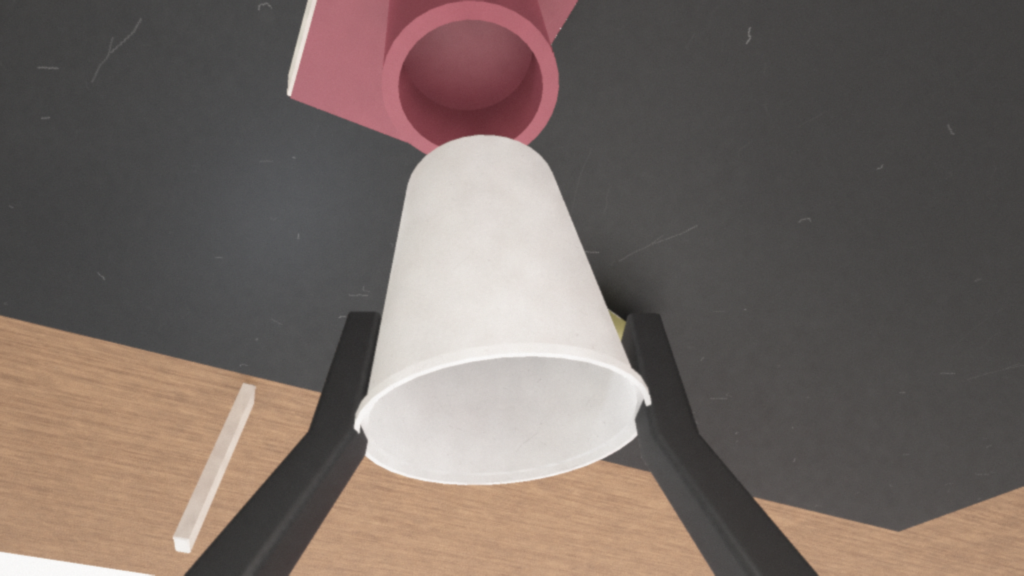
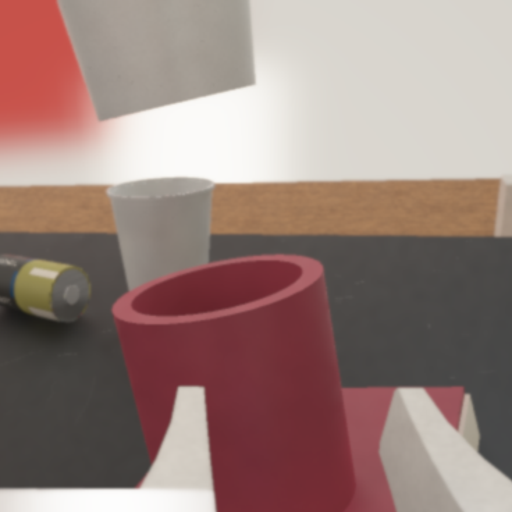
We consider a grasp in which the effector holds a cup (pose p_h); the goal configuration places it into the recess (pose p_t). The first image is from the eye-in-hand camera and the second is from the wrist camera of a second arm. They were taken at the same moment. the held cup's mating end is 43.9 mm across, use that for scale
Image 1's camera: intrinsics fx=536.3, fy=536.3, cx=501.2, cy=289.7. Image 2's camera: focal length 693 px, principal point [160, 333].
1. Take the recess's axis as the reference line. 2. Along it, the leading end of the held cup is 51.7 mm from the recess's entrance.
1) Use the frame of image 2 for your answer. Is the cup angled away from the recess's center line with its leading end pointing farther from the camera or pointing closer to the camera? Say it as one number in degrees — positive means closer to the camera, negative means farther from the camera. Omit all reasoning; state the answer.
0
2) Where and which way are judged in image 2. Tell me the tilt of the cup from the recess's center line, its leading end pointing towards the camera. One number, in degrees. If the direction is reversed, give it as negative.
0
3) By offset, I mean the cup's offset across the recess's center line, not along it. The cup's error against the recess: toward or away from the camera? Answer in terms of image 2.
Away
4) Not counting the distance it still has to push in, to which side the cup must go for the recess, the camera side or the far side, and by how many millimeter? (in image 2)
To the camera side, 3.3 mm.
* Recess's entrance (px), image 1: [471, 93]
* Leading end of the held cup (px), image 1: [481, 198]
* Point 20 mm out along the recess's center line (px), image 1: [474, 126]
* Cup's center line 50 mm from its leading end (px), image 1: [495, 339]
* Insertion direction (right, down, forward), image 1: [-0.09, -0.77, 0.63]
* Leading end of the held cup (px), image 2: [176, 103]
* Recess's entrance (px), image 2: [215, 285]
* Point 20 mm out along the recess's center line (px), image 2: [201, 218]
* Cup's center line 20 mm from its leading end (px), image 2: [160, 25]
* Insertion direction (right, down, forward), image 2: [0.22, 0.93, 0.30]
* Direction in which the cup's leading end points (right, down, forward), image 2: [0.22, 0.93, 0.30]
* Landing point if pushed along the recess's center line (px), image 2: [213, 283]
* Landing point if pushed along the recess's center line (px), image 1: [472, 101]
